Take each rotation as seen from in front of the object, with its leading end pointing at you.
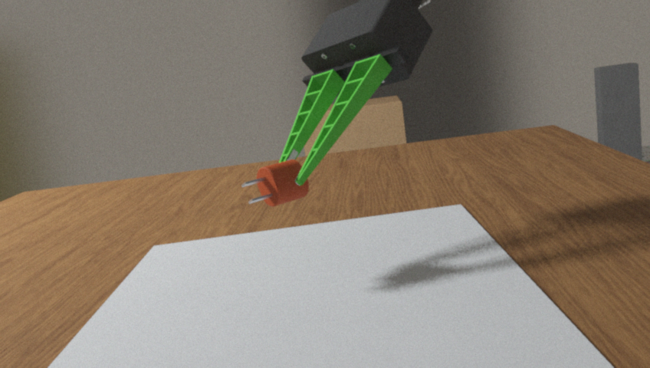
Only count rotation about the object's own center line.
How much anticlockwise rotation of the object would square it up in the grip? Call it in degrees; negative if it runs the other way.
-16
